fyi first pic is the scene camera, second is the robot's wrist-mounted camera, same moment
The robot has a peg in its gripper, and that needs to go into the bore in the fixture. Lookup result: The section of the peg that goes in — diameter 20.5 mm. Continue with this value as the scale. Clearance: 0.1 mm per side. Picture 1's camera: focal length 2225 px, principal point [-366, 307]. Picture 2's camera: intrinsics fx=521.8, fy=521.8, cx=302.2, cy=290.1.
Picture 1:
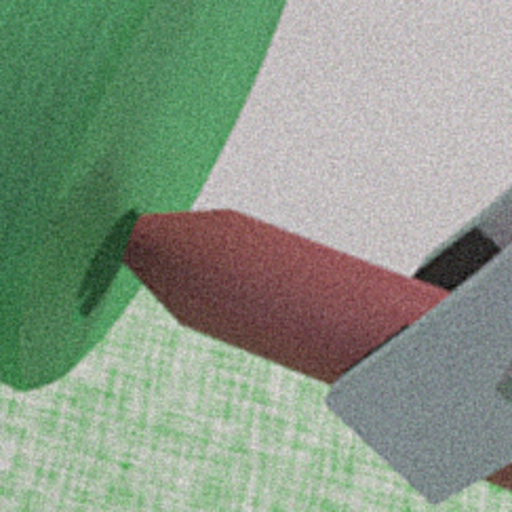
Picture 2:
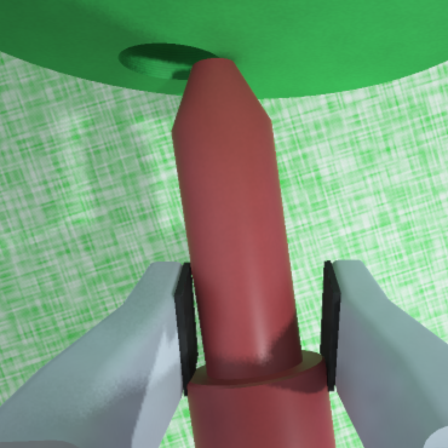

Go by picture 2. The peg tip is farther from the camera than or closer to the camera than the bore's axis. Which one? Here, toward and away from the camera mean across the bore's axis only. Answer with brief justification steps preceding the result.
Picture 2: tip at [213, 66], bore at [172, 63]
Picture 1: tip at [133, 238], bore at [105, 266]
Let g be the gap along the axis, d the offset away from picture 2's camera, and s the offset to the right in picture 2
s ≈ 8.1 mm
In picture 2 it looks 0.0 mm out along the axis: 0.95 g + 0.32 d - 0.01 s = 0.0
In picture 1 it looks -6.0 mm across the axis (down is positive): 0.82 d - 0.57 s = -6.0
Solving: g = 0.7 mm, d = -1.7 mm
Answer: Closer
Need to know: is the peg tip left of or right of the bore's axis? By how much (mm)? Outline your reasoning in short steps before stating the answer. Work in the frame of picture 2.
Tip at [213, 66], bore at [172, 63]
Gap along the axis ≈ 0.7 mm
Pushed straight in, it lands at [213, 62]
Its miss has a component of 41.2 px right
Scale that way ≈ 5.07 px/mm
Offset = 41.2 / 5.07 = 8.1 mm
Answer: Right, 8.1 mm
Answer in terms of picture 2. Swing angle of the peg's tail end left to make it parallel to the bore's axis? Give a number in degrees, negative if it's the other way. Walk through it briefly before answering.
Tip at [213, 66]
50 mm back along its center line: [247, 309]
If it were straight, that would be at [218, 312]
The difference has a component of 28.4 px right
At about 4.8 px/mm, that's 28.4 / 4.8 = 5.9 mm
Its tail end leans asin(5.9 / 50) = 7° that way, so its tip points left
Answer: 7
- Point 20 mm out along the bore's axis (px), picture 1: [218, 322]
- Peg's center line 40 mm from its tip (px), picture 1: [372, 333]
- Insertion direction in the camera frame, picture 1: [-0.81, -0.45, 0.38]
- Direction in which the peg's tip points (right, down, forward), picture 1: [-0.87, -0.38, 0.30]
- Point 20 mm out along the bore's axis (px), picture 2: [175, 163]
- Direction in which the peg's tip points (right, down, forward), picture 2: [-0.13, -0.99, -0.09]
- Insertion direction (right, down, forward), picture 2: [-0.01, -1.00, -0.08]
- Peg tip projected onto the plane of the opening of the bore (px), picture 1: [129, 236]
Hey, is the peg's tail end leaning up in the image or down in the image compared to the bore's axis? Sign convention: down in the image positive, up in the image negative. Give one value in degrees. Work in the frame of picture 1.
-4
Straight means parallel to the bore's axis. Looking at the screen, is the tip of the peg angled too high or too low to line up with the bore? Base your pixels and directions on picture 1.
Too low
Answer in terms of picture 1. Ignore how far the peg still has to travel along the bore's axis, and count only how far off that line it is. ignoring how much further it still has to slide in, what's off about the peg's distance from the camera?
it's too far
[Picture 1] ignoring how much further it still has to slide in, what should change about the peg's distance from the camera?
make it closer
